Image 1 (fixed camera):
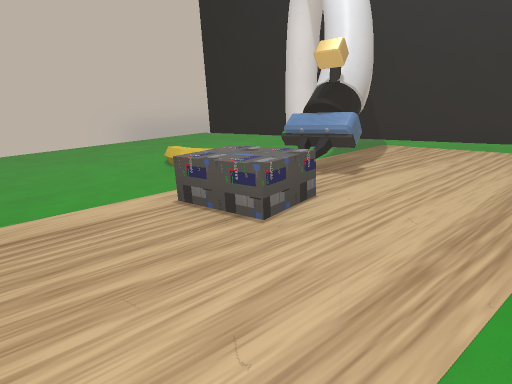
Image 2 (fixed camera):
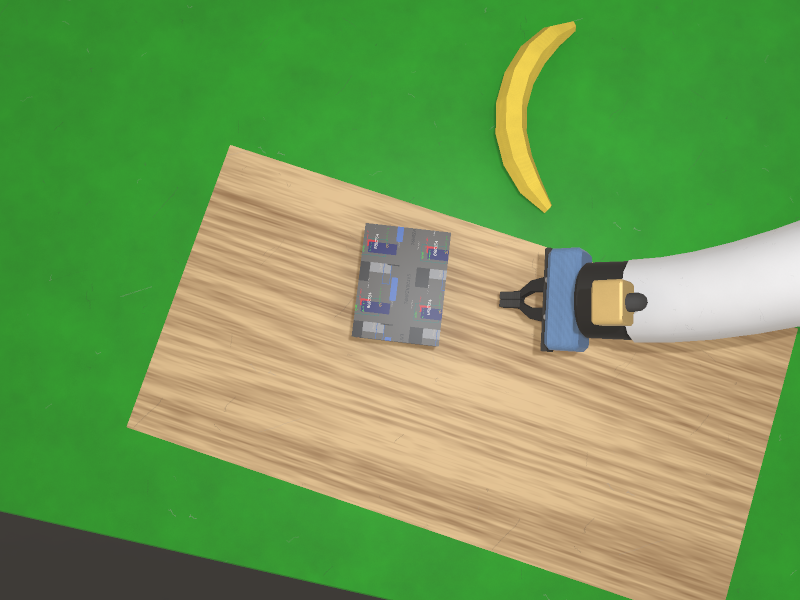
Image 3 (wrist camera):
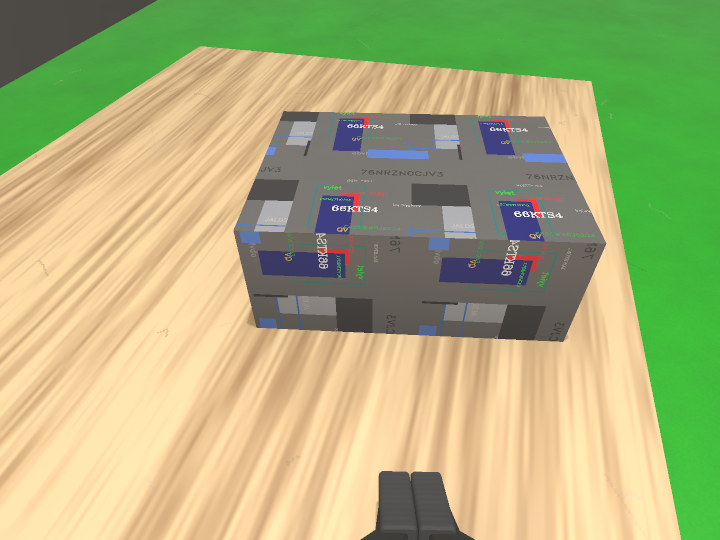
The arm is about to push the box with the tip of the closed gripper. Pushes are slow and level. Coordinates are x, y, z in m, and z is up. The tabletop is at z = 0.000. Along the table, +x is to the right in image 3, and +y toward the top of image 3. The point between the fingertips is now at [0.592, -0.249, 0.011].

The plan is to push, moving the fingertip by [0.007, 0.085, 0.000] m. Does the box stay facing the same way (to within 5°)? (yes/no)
yes
